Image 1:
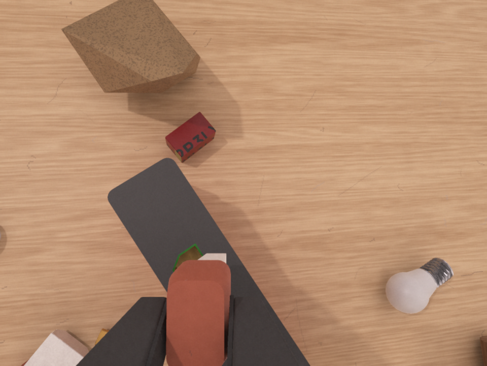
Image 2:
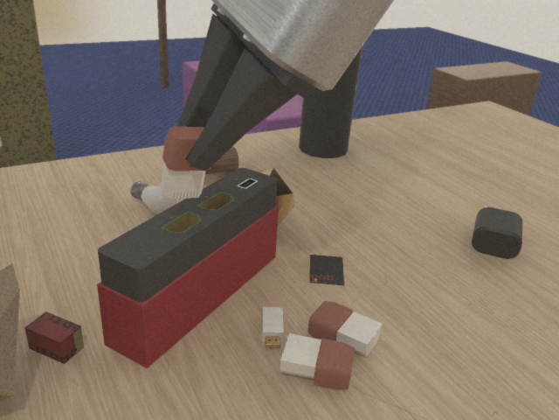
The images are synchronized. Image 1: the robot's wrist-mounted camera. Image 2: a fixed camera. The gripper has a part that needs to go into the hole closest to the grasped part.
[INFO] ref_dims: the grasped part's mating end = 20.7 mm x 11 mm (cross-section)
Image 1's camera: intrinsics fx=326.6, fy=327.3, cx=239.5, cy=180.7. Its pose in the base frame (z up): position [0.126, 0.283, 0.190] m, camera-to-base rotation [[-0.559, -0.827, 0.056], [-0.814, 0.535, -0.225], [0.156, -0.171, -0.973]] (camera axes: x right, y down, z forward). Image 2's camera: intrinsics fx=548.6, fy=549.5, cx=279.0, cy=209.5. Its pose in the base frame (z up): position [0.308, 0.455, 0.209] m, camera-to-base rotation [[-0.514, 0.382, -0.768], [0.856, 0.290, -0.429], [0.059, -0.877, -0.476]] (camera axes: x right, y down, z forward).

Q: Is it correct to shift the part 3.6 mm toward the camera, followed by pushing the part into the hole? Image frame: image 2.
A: No. Swing the part's back end 9.1 deg left and 6.9 deg away from the camera, pivoting on its leading end. Twist it 33.9 deg counterclockwise, as seen from its back end. Then make that move, and push it straight in.
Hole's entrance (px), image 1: (197, 277)
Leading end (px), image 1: (209, 284)
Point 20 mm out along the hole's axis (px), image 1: (199, 284)
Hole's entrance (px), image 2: (183, 222)
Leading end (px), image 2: (182, 192)
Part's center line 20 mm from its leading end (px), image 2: (187, 159)
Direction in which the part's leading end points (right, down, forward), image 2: [-0.23, 0.81, 0.54]
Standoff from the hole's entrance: 16.3 mm
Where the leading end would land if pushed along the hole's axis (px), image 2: (182, 219)
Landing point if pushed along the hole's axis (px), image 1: (207, 278)
